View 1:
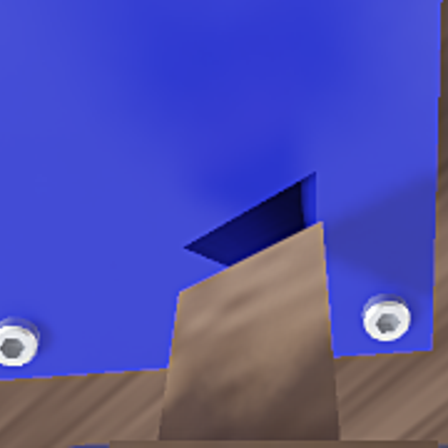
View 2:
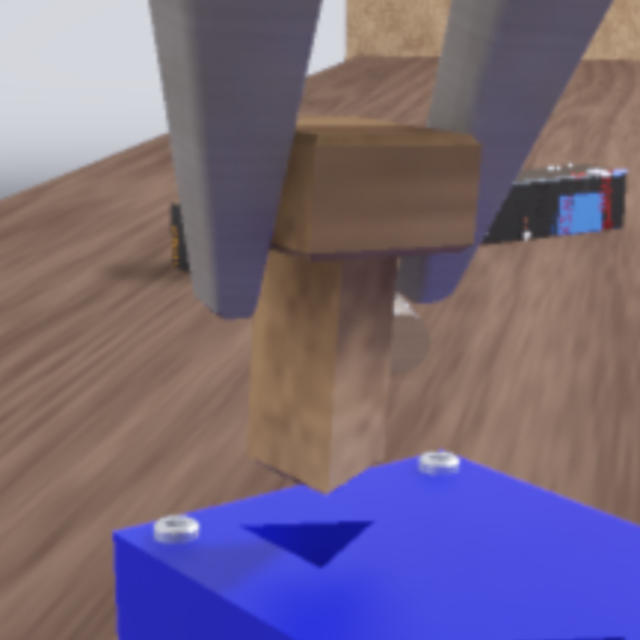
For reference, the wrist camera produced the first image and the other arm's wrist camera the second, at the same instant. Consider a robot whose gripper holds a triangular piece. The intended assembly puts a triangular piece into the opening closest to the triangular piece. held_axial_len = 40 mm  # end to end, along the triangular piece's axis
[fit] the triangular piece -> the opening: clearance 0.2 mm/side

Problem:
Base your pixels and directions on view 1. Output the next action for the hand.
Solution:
Tilt the triangular piece's back end 4° right, pivoting on its leading end. Move the triangular piece 1.0 mm farther from the camera. Then push it straight in.
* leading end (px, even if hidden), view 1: (273, 285)
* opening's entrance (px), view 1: (272, 242)
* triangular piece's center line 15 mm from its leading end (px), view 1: (273, 411)
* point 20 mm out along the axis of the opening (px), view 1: (286, 391)
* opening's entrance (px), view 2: (311, 537)
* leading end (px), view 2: (318, 476)
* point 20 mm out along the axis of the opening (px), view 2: (311, 374)
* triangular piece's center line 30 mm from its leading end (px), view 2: (334, 216)
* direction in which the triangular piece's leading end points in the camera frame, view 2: [-0.06, 0.95, 0.31]
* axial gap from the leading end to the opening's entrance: 7.9 mm
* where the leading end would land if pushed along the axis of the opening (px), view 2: (318, 539)
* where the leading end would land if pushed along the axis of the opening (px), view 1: (269, 234)
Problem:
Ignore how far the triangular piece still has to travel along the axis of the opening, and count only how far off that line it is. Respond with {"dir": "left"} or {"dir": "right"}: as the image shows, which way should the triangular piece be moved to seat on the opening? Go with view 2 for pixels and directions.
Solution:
{"dir": "left"}
